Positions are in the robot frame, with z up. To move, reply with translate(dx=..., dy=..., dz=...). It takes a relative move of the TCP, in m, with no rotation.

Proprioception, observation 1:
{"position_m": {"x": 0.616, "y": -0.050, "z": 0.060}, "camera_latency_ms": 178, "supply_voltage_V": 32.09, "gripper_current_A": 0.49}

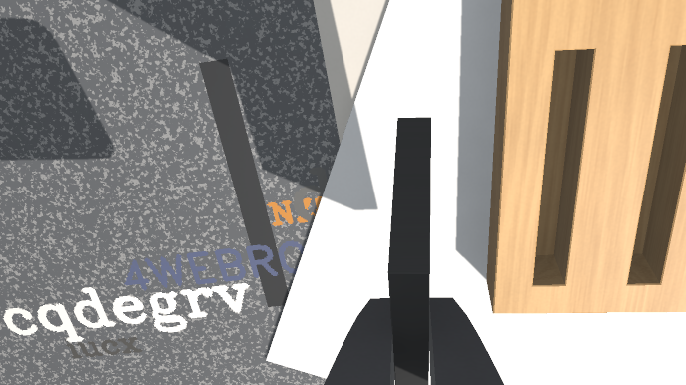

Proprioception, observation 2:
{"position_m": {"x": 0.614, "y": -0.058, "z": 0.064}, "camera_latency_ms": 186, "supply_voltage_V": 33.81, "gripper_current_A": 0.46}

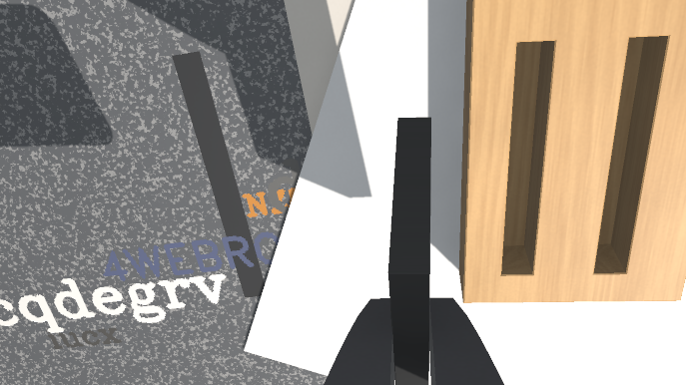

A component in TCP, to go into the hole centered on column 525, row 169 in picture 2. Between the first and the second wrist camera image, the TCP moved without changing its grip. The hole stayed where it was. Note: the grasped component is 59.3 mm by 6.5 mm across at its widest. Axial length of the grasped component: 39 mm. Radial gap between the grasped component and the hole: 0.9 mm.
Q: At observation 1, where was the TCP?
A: {"x": 0.616, "y": -0.050, "z": 0.060}

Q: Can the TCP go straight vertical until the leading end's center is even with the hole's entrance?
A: translate(dx=0.000, dy=0.000, dz=-0.019)

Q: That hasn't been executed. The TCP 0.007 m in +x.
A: translate(dx=0.007, dy=0.000, dz=0.000)
